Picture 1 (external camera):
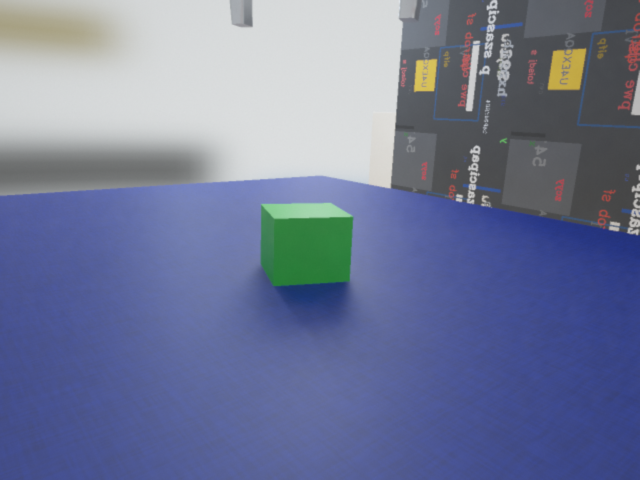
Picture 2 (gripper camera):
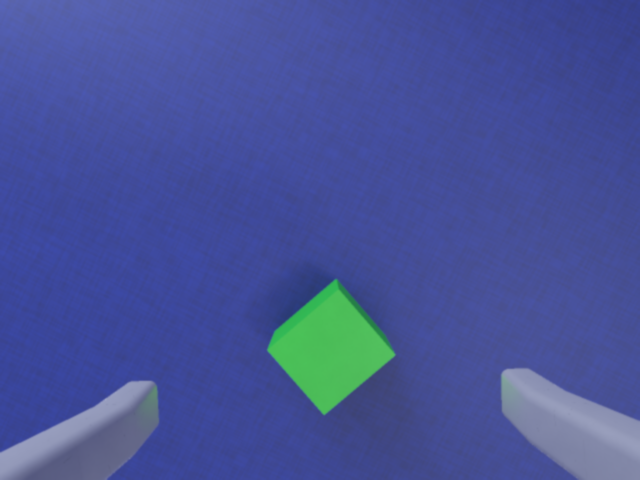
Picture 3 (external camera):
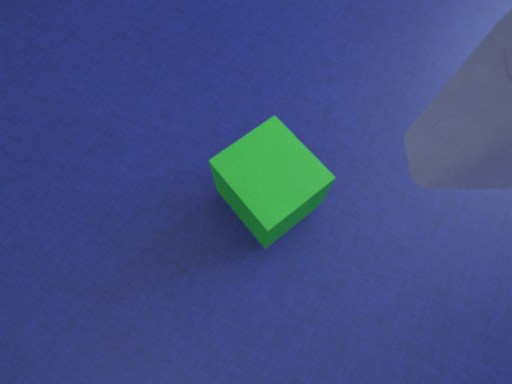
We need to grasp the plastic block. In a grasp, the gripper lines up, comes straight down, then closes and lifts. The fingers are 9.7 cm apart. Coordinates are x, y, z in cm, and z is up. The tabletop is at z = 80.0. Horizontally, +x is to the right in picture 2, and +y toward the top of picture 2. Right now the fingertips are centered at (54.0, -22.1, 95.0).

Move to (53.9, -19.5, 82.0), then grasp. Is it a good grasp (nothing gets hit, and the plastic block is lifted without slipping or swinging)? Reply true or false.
false

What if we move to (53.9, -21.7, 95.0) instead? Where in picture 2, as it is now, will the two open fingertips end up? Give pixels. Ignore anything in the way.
(152, 391) and (496, 380)

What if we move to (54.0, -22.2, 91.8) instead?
(187, 372) and (469, 363)

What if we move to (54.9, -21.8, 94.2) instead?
(195, 385) and (521, 374)
